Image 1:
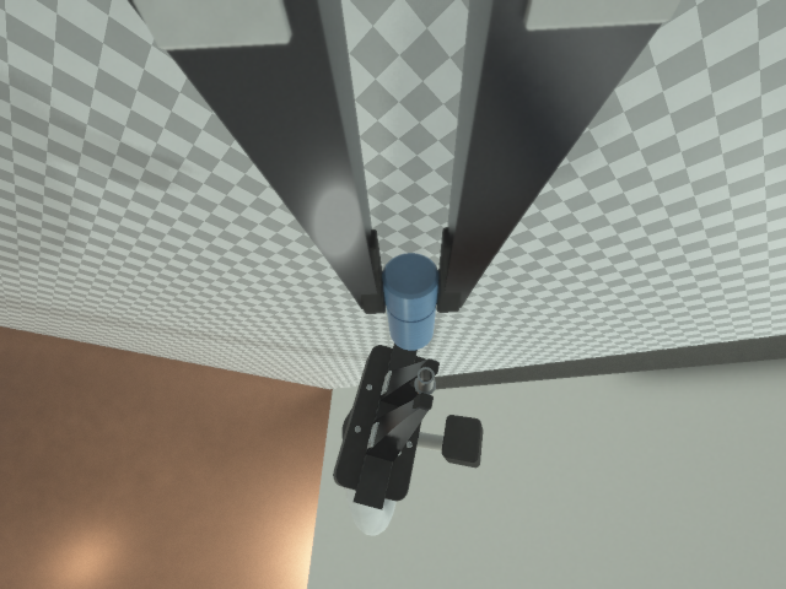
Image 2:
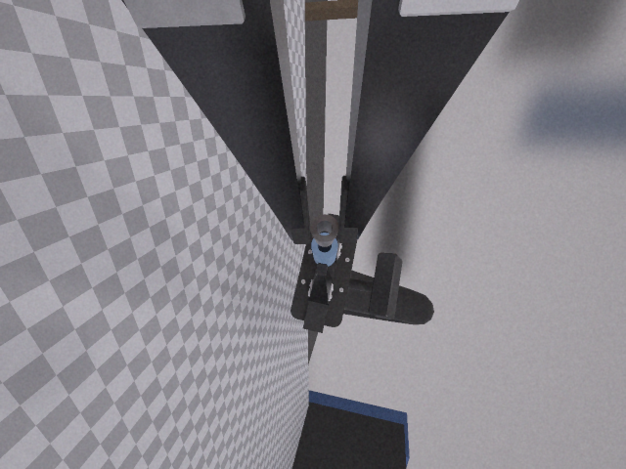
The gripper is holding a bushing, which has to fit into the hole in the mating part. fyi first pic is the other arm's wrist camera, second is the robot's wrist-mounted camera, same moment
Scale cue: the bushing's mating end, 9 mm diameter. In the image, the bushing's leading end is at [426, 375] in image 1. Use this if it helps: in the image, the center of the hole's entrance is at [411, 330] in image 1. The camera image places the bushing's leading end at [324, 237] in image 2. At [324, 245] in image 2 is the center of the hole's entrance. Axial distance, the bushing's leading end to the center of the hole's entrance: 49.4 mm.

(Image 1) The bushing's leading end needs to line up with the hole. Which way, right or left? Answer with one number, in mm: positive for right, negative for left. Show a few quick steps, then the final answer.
Leading end at [426, 375], hole at [411, 330]
Gap along the axis ≈ 49.4 mm
Pushed straight in, it lands at [429, 333]
Its miss has a component of 17.9 px right
Scale that way ≈ 2.51 px/mm
Offset = 17.9 / 2.51 = 7.1 mm
Answer: -7.1

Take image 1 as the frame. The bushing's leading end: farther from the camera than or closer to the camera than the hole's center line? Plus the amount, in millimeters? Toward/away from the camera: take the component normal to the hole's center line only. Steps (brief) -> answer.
Image 1: leading end at [426, 375], hole at [411, 330]
Image 2: leading end at [324, 237], hole at [324, 245]
Let g be the gap along the axis, d the offset away from image 1's camera, and s the offset to the right in image 1
s ≈ 7.2 mm
In image 1 it looks 23.7 mm out along the axis: 0.45 g - 0.89 d + 0.05 s = 23.7
In image 2 it looks 0.1 mm across the axis (right is positive): -0.99 d - 0.17 s = 0.1
Solving: g = 49.2 mm, d = -1.3 mm
Answer: Closer, 1.3 mm

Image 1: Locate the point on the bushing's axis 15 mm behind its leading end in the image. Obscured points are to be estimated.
[425, 384]

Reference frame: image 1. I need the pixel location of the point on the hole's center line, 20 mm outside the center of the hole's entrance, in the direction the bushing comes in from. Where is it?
[411, 349]

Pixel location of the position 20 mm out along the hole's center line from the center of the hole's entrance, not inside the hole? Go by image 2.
[324, 238]

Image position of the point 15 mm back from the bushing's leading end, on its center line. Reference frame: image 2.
[324, 229]

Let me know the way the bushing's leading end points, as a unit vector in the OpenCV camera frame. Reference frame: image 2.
[0.04, 0.24, 0.97]

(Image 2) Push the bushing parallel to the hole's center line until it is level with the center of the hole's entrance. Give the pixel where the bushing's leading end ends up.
[324, 256]

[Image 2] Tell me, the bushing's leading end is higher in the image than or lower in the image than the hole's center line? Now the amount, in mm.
Lower, 7.3 mm

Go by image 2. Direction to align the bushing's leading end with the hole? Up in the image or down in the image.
Up
